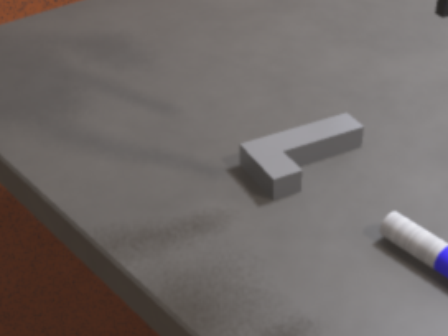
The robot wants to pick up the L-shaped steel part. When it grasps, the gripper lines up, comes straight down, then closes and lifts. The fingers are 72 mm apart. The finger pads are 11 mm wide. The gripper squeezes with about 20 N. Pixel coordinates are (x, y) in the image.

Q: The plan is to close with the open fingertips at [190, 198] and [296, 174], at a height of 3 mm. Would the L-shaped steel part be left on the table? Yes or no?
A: No
